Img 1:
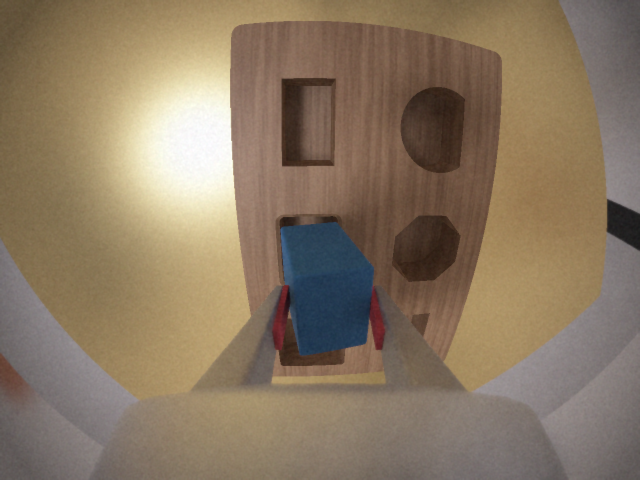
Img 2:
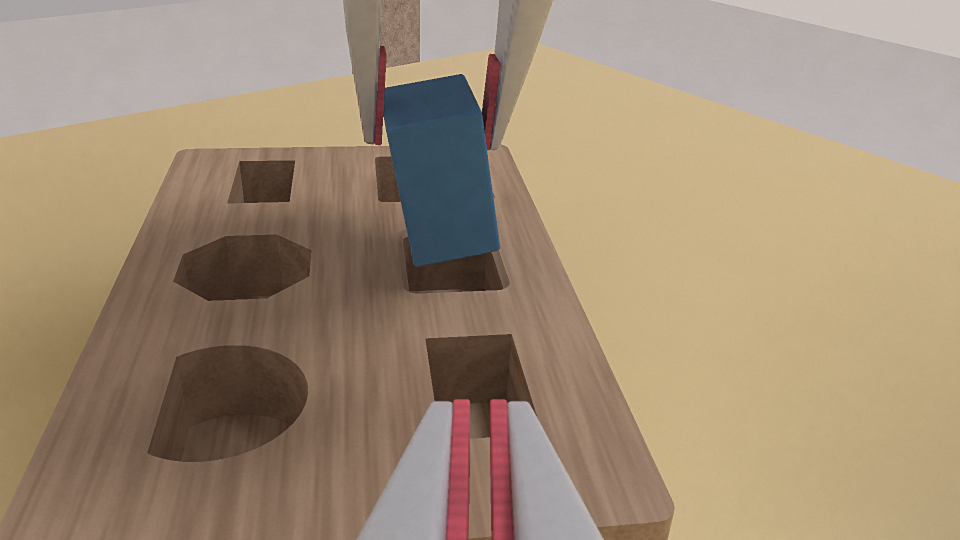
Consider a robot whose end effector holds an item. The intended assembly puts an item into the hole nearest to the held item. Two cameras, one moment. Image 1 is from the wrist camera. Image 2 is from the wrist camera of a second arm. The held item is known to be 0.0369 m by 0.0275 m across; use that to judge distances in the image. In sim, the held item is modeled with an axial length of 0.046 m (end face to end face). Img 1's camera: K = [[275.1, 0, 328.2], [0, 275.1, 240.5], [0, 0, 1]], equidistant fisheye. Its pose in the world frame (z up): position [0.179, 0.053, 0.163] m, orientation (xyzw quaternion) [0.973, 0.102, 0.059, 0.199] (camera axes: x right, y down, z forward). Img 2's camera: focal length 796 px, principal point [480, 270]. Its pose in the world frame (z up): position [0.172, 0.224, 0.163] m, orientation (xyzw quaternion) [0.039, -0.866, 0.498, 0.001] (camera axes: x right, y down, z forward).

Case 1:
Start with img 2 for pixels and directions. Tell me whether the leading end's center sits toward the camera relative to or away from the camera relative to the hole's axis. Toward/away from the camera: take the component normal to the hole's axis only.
toward
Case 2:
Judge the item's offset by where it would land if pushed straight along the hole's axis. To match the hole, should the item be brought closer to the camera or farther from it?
Farther
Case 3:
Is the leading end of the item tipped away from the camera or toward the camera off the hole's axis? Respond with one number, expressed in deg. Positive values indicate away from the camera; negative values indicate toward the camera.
1
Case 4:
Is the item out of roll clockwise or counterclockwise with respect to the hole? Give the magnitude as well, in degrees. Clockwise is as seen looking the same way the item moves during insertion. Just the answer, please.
1° counterclockwise
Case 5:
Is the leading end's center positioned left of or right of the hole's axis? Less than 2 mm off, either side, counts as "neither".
neither
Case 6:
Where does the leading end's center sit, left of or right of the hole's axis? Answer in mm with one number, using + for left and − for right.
0.2
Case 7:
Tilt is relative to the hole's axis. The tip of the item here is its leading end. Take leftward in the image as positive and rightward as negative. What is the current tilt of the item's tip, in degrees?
-10°
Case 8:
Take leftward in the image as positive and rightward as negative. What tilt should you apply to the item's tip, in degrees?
10°
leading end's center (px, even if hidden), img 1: [310, 258]
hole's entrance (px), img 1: [309, 253]
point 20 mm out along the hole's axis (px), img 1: [309, 271]
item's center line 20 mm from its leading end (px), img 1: [319, 279]
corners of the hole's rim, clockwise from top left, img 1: [278, 218], [338, 217], [336, 283], [283, 284]
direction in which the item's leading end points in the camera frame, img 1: [-0.25, -0.39, 0.89]
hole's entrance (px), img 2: [450, 257]
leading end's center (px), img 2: [450, 232]
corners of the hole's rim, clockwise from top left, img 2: [402, 231], [486, 229], [504, 286], [409, 290]
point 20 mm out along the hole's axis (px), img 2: [452, 204]
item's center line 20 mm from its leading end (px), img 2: [441, 177]
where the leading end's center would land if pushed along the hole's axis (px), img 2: [449, 260]
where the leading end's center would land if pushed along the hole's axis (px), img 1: [310, 249]
